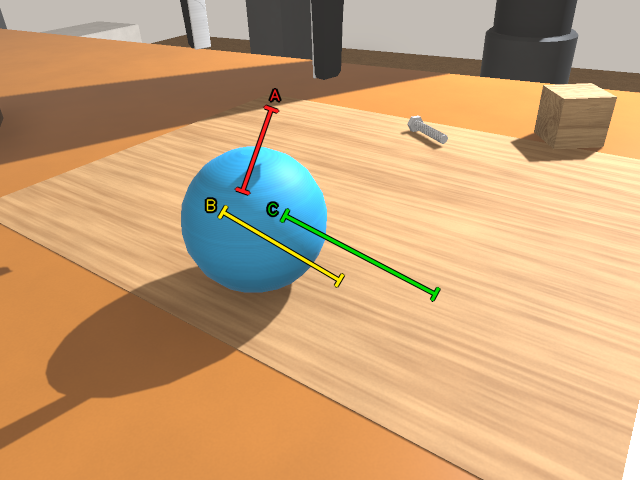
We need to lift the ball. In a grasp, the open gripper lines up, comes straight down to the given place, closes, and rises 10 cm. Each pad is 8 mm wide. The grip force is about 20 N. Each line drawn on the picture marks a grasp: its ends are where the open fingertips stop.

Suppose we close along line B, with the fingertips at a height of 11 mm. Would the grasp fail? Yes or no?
No

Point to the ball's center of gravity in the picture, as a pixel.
(255, 220)
